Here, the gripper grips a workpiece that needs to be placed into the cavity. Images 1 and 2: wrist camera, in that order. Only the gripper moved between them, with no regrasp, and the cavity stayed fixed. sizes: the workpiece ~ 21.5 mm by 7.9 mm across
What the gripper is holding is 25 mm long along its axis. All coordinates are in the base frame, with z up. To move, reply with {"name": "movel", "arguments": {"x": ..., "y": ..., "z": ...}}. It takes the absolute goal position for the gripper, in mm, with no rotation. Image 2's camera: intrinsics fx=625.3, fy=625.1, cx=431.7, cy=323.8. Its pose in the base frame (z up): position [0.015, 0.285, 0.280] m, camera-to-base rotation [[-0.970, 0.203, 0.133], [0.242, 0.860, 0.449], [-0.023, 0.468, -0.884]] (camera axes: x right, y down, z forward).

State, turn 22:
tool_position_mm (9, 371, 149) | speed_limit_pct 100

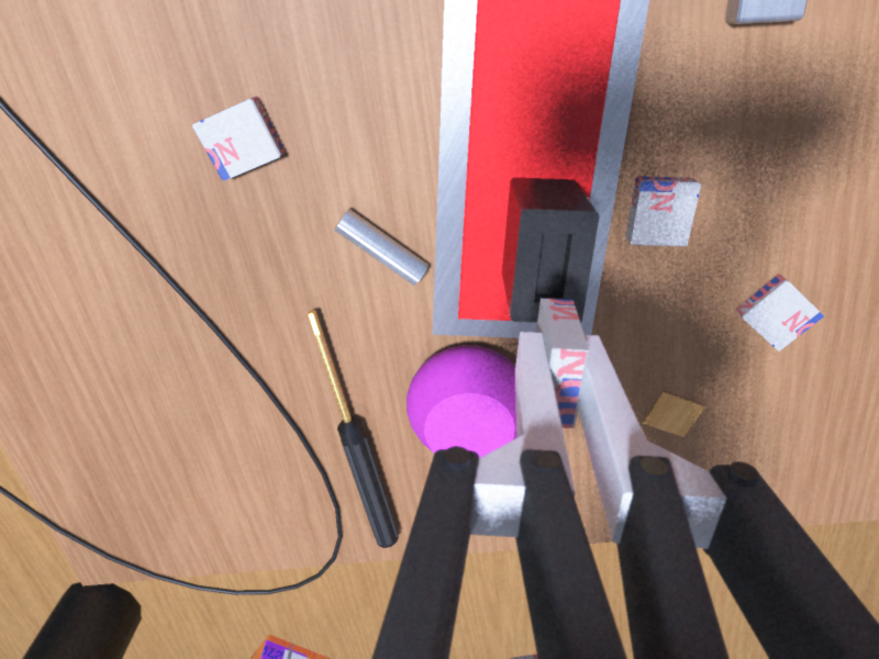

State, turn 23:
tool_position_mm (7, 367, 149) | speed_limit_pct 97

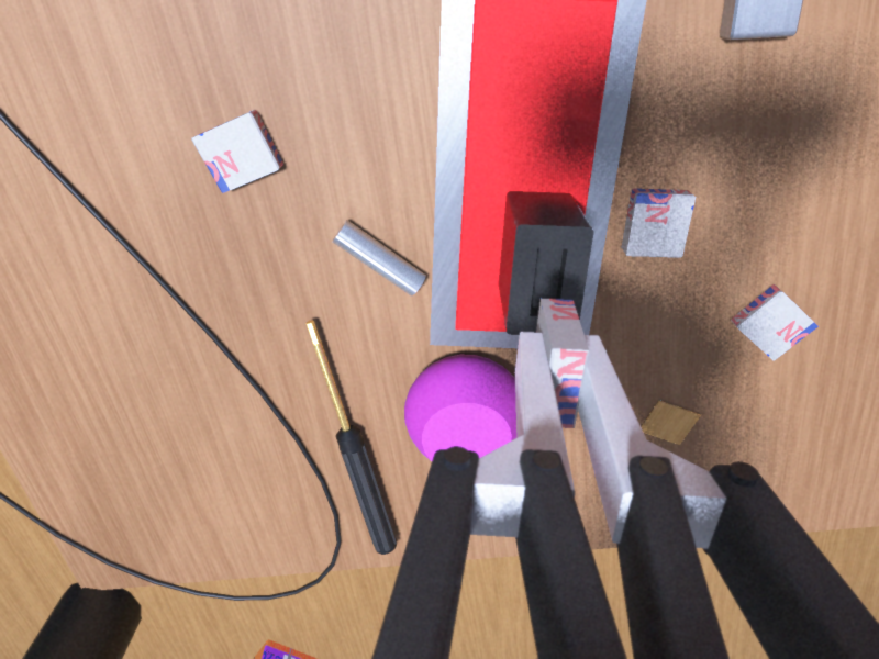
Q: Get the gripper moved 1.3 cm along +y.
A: {"name": "movel", "arguments": {"x": 7, "y": 380, "z": 149}}
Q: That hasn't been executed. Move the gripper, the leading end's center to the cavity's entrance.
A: {"name": "movel", "arguments": {"x": 3, "y": 367, "z": 119}}
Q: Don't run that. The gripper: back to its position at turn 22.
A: {"name": "movel", "arguments": {"x": 9, "y": 371, "z": 149}}
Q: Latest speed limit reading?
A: 97%
